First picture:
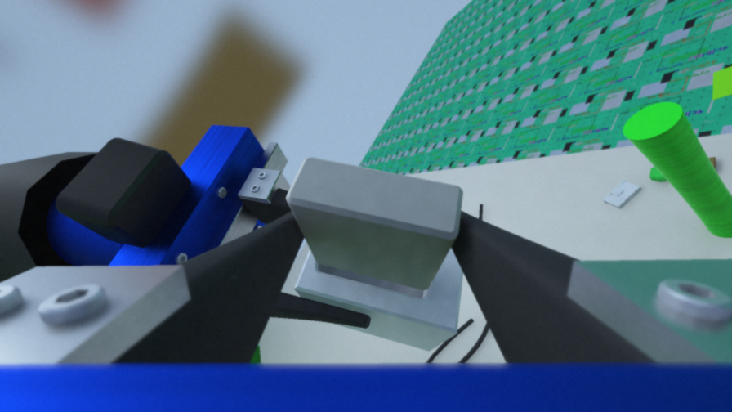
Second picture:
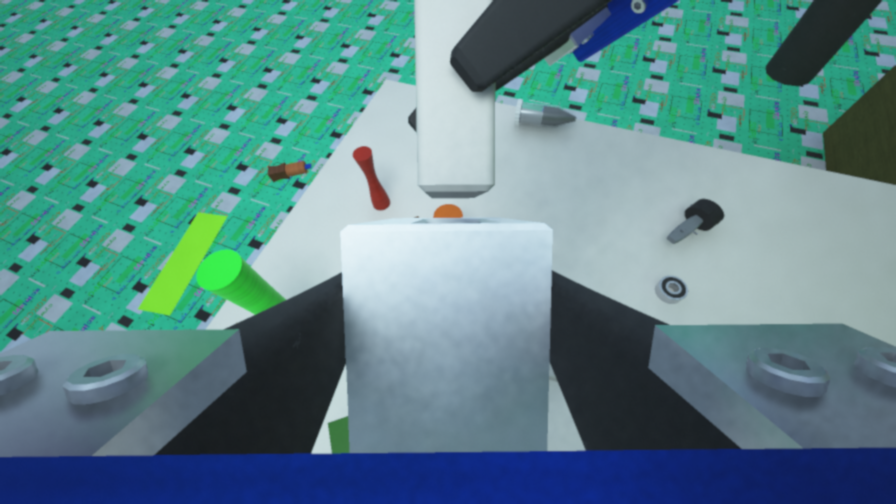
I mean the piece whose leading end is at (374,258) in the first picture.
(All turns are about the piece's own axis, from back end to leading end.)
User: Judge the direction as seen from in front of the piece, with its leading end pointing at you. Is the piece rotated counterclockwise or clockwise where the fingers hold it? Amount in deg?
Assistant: counterclockwise, 15°

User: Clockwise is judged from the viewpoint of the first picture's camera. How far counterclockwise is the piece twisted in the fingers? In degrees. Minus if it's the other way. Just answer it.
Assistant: -15
